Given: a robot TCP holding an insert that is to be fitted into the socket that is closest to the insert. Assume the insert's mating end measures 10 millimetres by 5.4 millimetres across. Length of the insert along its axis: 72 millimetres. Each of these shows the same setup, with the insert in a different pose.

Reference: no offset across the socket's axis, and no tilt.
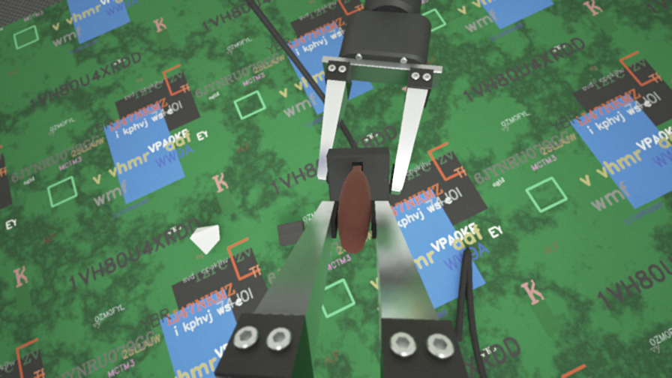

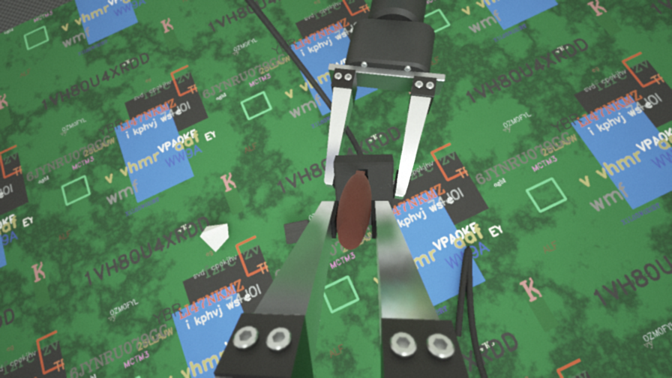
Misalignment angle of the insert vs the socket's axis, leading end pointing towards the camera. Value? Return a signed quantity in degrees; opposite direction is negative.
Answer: -6
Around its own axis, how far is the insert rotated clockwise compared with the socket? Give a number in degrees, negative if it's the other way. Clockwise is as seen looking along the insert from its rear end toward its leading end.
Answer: 7
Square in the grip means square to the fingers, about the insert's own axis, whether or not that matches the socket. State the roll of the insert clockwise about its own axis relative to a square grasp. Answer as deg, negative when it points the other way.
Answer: 7
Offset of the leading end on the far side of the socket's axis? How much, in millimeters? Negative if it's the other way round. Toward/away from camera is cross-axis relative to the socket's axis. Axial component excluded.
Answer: -5
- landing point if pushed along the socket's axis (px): (360, 170)
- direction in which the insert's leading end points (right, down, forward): [0.13, -0.36, 0.92]

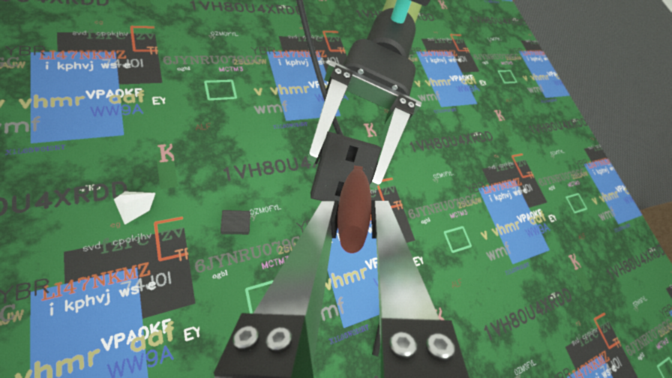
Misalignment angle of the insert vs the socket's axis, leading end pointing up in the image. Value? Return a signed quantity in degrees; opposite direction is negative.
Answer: 9
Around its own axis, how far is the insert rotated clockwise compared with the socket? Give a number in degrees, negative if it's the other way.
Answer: -10
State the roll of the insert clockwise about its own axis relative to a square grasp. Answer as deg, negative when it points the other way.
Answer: 9
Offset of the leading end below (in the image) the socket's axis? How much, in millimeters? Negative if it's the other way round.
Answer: 7
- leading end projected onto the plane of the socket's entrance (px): (350, 163)
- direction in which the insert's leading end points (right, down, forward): [0.09, -0.43, 0.90]

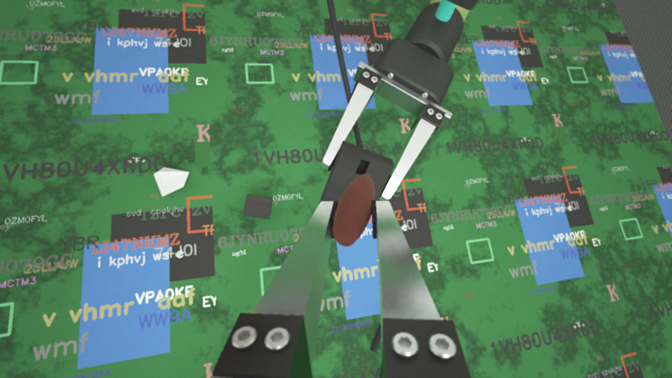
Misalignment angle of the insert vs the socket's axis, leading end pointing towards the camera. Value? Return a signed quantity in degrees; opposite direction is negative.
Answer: -4
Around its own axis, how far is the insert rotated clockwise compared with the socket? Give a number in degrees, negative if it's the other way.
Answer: -23
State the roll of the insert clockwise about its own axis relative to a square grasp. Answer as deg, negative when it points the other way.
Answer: 0
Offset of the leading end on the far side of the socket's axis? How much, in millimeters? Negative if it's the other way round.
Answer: 1
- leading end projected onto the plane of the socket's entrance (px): (366, 168)
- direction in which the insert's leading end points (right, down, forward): [0.22, -0.31, 0.92]
